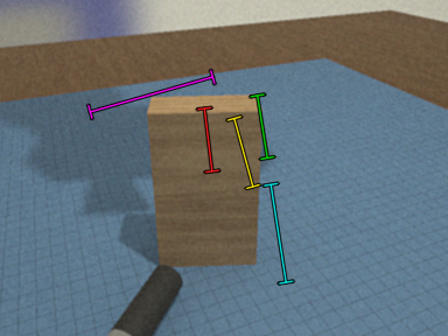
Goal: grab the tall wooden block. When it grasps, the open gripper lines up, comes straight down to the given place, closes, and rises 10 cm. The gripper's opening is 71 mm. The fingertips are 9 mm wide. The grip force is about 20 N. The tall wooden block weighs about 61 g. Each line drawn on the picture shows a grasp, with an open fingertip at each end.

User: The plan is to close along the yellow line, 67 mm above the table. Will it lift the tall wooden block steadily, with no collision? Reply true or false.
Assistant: true
